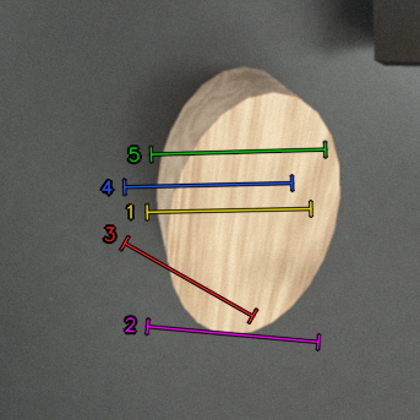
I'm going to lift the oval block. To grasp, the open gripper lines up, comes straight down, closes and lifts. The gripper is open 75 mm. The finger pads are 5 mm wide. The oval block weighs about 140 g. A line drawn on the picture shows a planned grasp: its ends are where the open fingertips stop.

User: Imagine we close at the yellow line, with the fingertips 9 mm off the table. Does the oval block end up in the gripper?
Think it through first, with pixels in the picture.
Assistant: Open fingertips: (147, 212) and (310, 208)
Way in: clear.
The fingers overlap it by 35 mm from their tips.
Width at the pads: 65 mm
Once gripped, the pads press on it head-on.
Weight: about 140 g
Center of mass: (237, 206), 8 mm horizontally from the middle of where it's gripped
The pads can hold that.
Answer: Yes.
